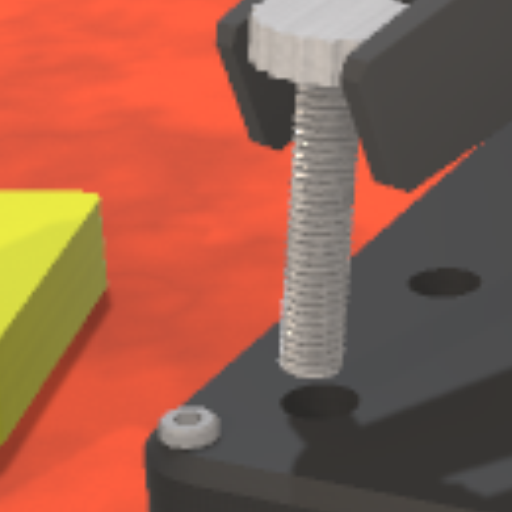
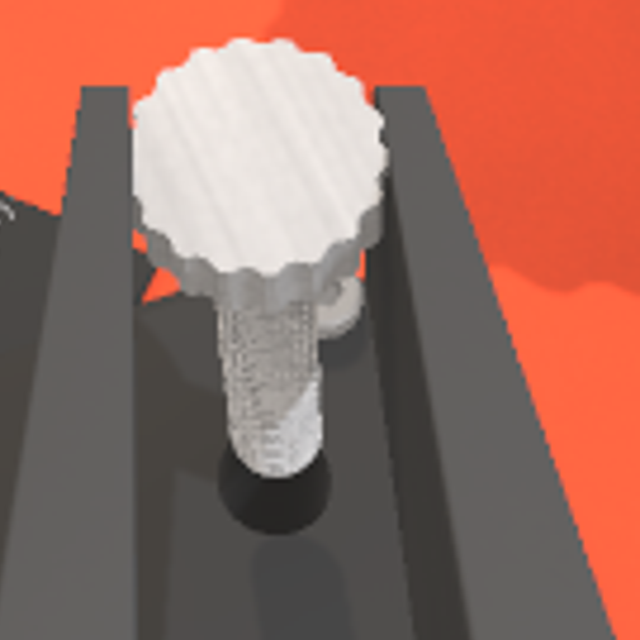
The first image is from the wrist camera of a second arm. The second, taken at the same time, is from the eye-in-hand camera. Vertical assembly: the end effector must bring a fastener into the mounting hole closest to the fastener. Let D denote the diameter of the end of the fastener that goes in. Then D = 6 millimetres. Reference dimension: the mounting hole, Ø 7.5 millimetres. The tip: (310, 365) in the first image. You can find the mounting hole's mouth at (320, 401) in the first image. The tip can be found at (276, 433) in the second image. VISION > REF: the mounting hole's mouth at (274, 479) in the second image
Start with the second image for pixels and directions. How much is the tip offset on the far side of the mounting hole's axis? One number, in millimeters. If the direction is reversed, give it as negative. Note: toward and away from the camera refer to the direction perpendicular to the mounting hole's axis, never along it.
0.9
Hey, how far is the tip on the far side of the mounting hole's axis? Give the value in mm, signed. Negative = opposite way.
0.9
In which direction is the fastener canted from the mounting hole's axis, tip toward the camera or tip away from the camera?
away
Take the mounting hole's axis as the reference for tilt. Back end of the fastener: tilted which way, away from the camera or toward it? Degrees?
Toward the camera, 5°
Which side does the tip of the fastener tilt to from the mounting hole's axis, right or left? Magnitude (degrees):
right, 4 degrees
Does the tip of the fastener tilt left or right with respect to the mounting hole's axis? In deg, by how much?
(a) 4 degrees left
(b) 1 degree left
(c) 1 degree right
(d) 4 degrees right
d
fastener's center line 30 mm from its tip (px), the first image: (331, 59)
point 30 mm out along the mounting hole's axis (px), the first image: (304, 99)
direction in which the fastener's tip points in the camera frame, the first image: [0.02, 0.90, 0.44]
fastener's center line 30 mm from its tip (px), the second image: (257, 191)
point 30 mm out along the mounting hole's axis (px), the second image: (297, 214)
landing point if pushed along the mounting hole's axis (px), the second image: (273, 465)
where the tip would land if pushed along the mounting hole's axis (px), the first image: (312, 404)
